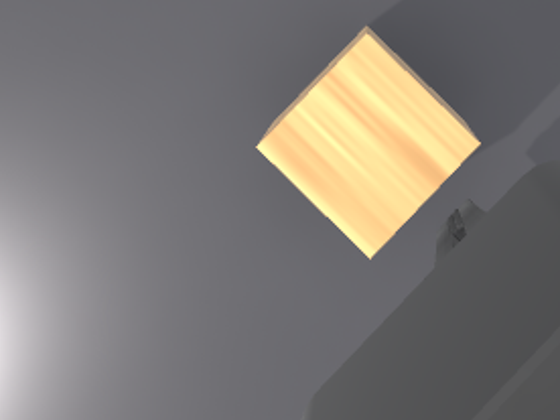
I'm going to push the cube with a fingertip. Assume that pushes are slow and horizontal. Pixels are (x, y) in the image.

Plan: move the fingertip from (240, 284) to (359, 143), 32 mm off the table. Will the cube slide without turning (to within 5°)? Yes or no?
Yes
